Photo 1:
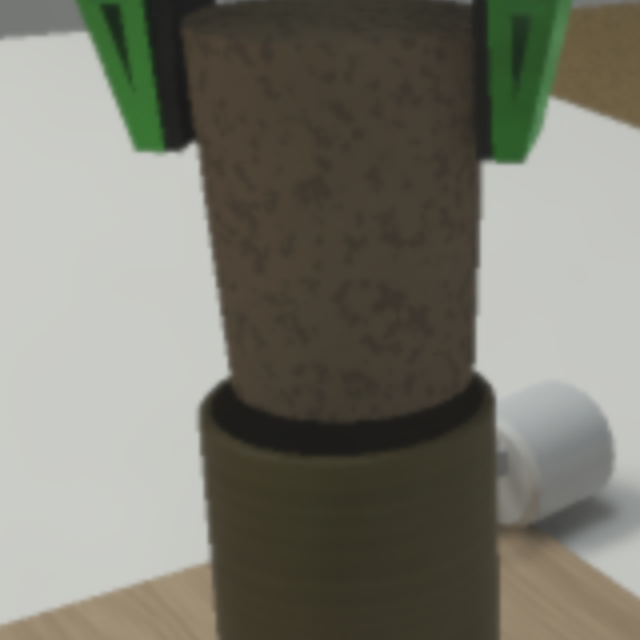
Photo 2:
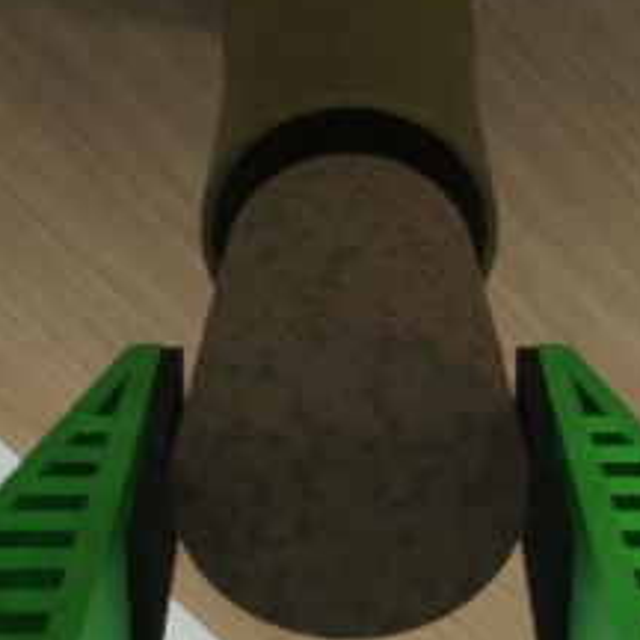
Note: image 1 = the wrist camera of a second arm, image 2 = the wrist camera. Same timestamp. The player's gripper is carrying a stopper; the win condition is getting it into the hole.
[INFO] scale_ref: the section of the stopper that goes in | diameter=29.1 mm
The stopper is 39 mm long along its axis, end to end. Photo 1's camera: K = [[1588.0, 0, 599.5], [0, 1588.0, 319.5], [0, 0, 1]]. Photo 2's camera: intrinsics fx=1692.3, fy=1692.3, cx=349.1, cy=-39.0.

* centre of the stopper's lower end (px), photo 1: (354,372)
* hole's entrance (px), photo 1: (348,398)
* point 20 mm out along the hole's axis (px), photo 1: (339,223)
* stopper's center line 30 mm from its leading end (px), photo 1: (340,106)
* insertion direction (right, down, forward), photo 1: [-0.01, 0.94, 0.35]
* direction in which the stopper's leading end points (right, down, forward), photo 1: [-0.01, 0.94, 0.35]
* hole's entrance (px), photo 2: (349,234)
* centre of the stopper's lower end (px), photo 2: (349,268)
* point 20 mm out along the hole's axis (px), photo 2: (349,330)
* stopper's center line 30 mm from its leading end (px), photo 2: (349,427)
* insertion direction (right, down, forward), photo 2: [0.00, -0.31, 0.95]
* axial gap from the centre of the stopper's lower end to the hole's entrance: 2 mm
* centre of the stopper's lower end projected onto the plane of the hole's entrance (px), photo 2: (349,260)
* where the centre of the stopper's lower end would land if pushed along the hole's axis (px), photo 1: (354,387)
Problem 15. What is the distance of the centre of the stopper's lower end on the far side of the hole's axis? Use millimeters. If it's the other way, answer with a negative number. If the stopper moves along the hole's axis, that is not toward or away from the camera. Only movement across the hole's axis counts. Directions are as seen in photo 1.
3
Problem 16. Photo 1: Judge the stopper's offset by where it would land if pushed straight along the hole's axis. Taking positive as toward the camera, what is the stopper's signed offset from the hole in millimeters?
-3 mm
